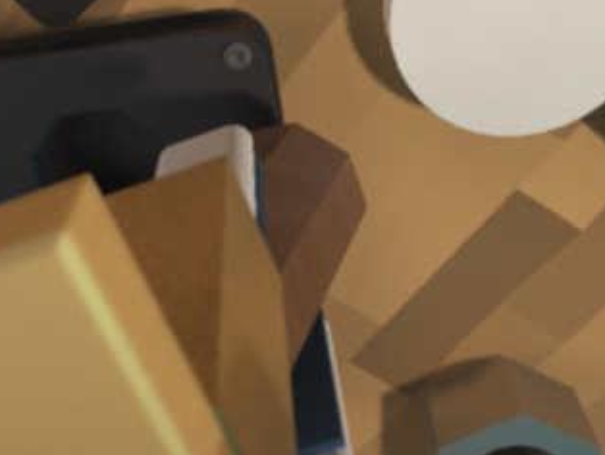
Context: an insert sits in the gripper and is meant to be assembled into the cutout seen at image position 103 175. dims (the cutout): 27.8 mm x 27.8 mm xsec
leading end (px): [292, 190]
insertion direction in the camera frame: [0.06, -0.39, 0.92]
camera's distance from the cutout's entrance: 16.0 cm
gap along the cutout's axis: 15.1 mm
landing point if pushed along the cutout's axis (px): [293, 155]
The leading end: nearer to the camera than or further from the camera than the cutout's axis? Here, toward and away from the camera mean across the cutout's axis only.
nearer
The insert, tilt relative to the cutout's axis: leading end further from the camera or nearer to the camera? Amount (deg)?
8° nearer
